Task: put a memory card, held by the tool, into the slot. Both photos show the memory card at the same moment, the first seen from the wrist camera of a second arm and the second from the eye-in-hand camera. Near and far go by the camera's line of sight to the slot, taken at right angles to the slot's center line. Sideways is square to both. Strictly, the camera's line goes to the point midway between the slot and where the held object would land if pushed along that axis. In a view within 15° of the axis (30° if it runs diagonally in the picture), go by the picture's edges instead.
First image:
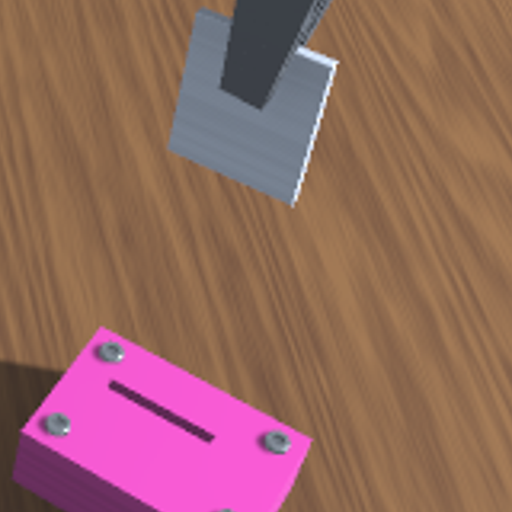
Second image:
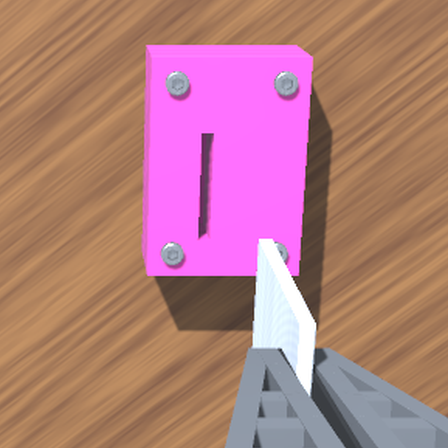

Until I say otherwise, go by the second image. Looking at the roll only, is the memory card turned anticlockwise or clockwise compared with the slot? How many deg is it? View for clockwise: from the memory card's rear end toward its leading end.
0.0 deg
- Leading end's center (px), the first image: [230, 174]
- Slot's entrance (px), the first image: [159, 410]
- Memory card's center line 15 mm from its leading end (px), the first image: [246, 112]
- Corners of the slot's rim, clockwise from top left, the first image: [111, 378], [215, 435], [210, 444], [105, 386]
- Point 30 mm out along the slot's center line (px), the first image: [187, 320]
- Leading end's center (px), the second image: [260, 309]
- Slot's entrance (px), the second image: [205, 187]
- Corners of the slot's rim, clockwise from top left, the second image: [201, 133], [213, 133], [209, 240], [197, 240]
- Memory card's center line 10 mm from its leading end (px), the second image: [272, 337]
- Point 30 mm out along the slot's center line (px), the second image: [224, 229]
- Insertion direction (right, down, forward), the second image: [0.00, -0.29, 0.96]
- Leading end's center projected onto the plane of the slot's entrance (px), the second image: [206, 187]
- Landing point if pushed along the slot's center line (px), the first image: [159, 411]
